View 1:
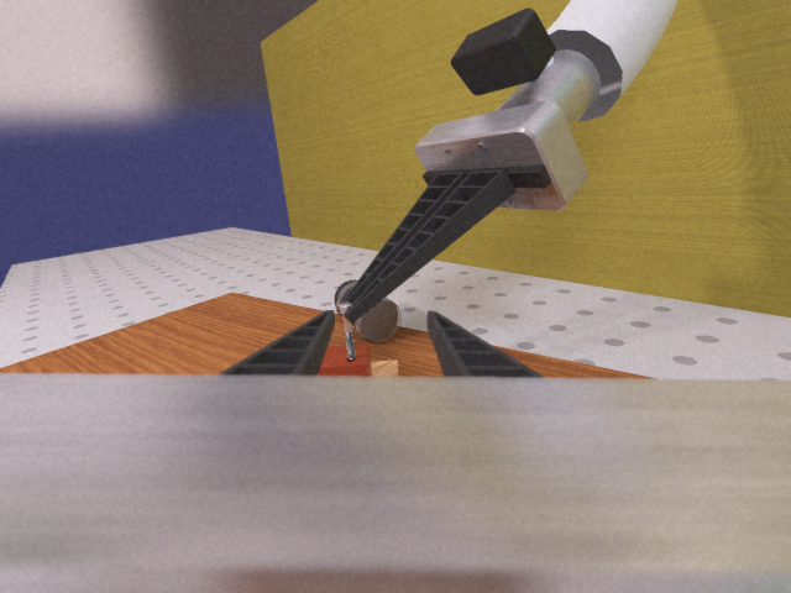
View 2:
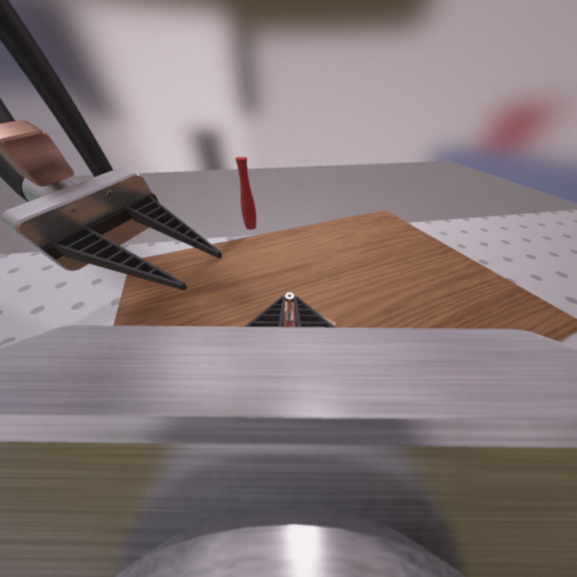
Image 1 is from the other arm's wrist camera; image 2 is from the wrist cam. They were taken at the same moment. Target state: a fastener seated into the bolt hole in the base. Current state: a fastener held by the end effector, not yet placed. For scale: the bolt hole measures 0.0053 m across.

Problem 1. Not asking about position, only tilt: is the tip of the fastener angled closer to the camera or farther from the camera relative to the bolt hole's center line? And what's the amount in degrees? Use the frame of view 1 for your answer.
0°
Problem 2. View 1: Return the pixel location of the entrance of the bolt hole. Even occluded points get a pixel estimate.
(350, 359)
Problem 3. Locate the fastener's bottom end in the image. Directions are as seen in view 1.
(352, 357)
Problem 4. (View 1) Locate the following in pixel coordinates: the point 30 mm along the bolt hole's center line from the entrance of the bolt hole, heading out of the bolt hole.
(345, 314)
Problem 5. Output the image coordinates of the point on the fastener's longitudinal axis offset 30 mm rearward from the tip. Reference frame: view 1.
(346, 312)
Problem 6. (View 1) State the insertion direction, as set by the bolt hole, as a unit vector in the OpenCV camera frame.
[0.10, 0.95, 0.30]
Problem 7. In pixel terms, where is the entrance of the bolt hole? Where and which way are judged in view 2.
(289, 319)
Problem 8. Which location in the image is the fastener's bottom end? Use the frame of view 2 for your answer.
(289, 319)
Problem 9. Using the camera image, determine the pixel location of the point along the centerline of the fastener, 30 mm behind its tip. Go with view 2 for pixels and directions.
(289, 299)
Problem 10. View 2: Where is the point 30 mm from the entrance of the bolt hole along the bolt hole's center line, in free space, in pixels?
(289, 299)
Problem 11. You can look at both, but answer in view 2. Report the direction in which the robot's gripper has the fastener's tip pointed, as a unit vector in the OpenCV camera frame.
[0.00, 0.71, 0.71]
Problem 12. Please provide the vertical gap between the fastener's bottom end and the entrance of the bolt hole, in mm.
1 mm
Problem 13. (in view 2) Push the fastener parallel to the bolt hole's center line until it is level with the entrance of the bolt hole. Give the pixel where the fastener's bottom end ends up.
(289, 320)
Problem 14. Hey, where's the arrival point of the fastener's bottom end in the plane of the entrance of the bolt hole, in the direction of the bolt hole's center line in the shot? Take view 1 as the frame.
(352, 358)
